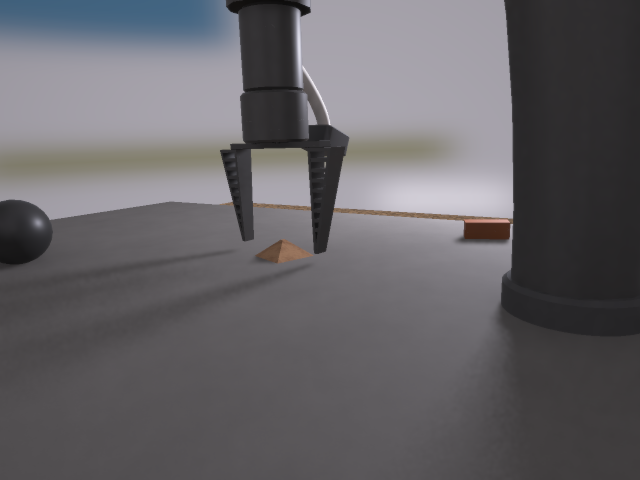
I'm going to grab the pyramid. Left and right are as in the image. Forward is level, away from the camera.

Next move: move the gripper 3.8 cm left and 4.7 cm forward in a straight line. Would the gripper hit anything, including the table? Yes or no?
Yes
